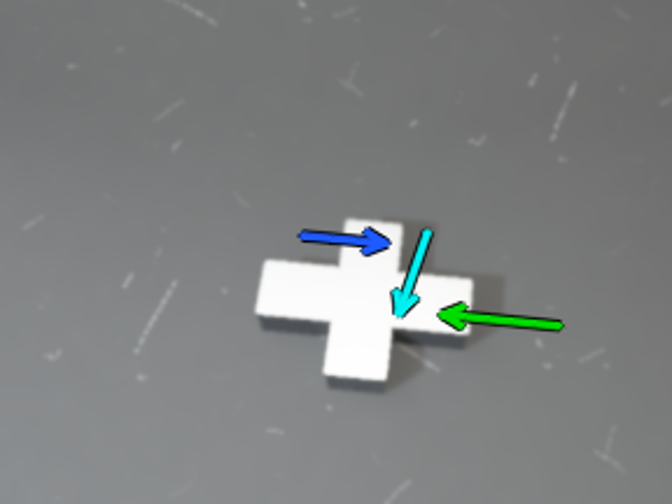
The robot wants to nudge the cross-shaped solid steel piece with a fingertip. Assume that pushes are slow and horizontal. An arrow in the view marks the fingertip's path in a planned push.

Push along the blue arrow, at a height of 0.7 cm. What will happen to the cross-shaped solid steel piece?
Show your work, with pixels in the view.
The push goes from [303, 235] to [384, 243].
In the view, it goes mostly right.
The center of mass is at [365, 305].
The push's line passes above the center of mass.
Pushing right, above the center of mass, turns it clockwise.
Answer: It slides, and turns clockwise by about 30° (seen from above).
